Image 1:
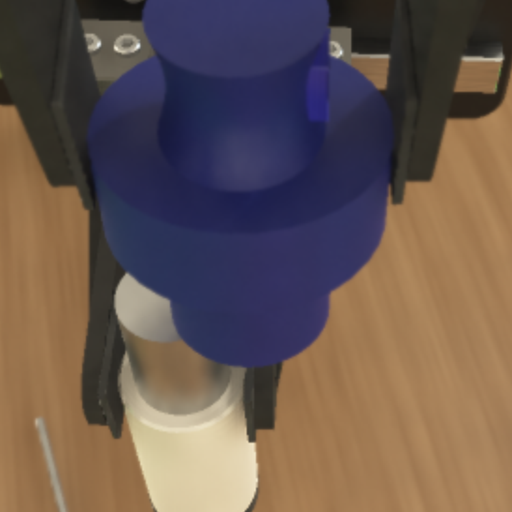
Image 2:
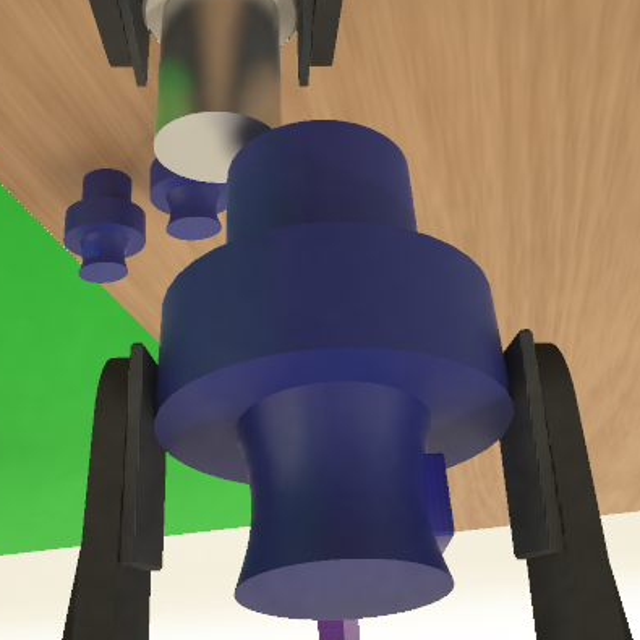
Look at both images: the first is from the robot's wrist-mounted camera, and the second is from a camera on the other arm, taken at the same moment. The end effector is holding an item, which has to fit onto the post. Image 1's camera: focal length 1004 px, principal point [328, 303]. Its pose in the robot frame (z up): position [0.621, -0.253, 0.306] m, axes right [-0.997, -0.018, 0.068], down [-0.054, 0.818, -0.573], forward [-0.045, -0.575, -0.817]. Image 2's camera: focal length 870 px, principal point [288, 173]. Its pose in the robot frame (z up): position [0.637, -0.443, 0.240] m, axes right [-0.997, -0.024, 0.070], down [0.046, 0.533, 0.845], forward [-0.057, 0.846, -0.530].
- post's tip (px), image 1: [168, 296]
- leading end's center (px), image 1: [250, 305]
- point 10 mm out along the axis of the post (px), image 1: [161, 258]
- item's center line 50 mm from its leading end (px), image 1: [237, 27]
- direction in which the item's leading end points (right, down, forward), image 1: [-0.03, 0.66, 0.75]
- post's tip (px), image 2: [218, 149]
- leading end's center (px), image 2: [317, 178]
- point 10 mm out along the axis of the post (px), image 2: [216, 214]
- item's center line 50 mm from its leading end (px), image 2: [342, 571]
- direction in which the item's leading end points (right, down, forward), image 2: [-0.03, -0.79, 0.62]
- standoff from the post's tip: 3 mm
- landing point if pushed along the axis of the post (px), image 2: [316, 161]
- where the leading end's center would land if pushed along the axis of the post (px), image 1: [251, 315]
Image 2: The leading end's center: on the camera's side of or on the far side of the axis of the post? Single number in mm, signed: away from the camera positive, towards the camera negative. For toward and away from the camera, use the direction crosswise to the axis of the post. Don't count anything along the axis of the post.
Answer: 3
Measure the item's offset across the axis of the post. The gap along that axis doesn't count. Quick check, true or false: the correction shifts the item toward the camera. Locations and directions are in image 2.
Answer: True
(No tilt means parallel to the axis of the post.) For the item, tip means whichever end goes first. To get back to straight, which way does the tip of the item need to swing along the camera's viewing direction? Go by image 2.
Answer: Toward the camera
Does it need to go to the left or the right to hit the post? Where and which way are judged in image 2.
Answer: left
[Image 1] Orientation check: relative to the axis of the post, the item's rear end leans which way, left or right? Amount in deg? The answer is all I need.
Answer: right, 1°
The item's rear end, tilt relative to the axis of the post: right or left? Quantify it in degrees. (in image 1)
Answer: right, 1°
